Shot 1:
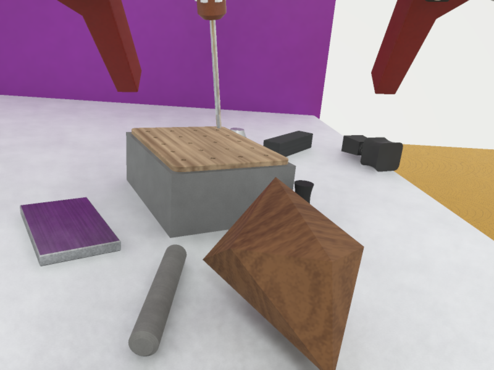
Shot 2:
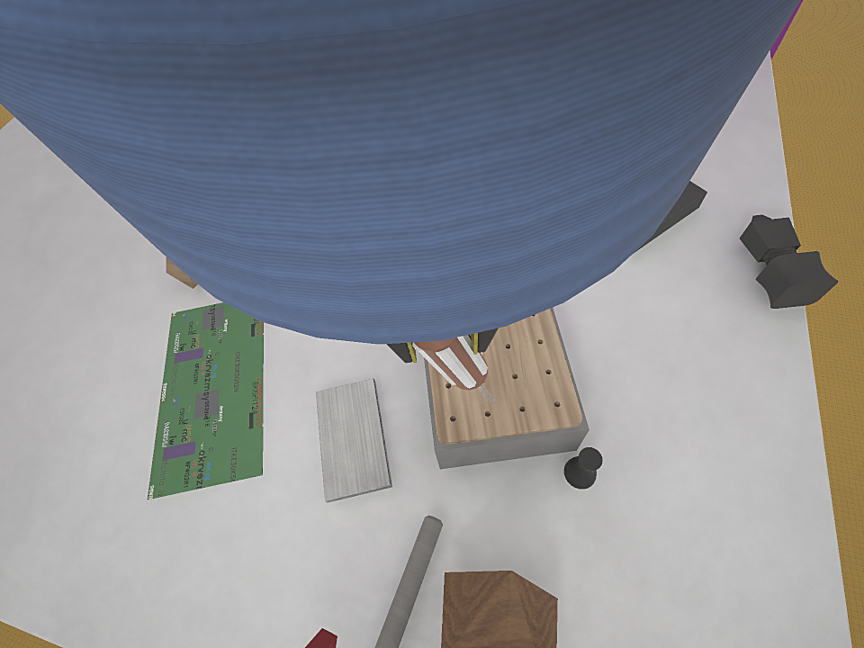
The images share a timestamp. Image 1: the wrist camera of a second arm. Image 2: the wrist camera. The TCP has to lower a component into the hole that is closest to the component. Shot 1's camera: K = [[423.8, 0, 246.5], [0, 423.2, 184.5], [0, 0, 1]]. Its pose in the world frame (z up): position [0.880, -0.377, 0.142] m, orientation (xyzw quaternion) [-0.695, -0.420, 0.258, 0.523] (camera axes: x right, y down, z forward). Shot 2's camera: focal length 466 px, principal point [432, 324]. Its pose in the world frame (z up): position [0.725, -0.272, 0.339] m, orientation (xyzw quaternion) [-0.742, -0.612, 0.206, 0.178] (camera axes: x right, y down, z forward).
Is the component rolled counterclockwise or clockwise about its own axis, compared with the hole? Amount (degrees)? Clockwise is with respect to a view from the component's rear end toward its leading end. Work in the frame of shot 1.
Hard to tell from this view: somewhere between 15° clockwise and 29° counterclockwise. A closer look or another angle would help.
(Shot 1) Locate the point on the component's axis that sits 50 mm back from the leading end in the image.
[214, 52]
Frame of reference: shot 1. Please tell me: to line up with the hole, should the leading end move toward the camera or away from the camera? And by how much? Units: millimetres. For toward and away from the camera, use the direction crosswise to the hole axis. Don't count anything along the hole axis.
Away, 0.4 mm
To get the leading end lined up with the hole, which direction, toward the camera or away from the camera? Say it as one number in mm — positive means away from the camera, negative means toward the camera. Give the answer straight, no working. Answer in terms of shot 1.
0.4
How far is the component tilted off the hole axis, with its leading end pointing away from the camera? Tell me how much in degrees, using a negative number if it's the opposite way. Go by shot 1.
13
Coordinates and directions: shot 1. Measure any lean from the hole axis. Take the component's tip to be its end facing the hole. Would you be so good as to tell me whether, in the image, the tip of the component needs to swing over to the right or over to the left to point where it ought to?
It needs to swing 6° over to the left.
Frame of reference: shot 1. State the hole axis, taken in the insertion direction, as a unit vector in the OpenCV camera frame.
[-0.08, 0.94, 0.32]
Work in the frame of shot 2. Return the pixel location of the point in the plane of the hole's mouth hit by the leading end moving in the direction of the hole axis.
[492, 415]
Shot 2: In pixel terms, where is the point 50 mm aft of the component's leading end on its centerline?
[477, 382]
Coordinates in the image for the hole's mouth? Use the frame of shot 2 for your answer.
[487, 414]
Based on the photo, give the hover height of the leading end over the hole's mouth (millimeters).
21.8 mm
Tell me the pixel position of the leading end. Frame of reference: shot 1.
[219, 127]
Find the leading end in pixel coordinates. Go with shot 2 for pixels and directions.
[492, 402]
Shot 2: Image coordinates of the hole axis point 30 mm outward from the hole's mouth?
[488, 395]
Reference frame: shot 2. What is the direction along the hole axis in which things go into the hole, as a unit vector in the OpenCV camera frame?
[0.09, 0.52, 0.85]
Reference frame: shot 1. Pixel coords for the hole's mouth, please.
[212, 158]
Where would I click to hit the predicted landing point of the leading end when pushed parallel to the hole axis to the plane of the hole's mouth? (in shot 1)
[217, 158]
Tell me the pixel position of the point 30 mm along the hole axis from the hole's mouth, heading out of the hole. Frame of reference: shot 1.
[215, 115]
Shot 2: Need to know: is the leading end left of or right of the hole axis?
Right
